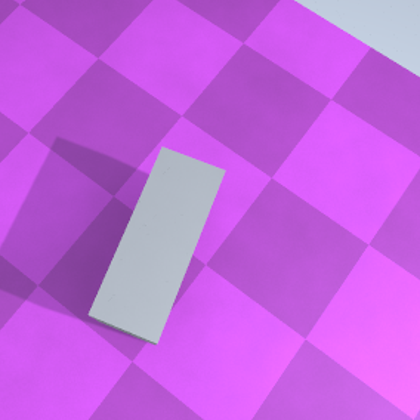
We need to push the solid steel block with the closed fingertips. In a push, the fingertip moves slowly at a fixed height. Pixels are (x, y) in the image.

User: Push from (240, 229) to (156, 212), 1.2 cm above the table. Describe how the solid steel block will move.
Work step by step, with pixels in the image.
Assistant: In the image, it goes mostly left.
The center of mass is at (158, 251).
The push's line passes above the center of mass.
Pushing left, above the center of mass, turns it counterclockwise.
Answer: It slides, and turns counterclockwise by about 40° (seen from above).
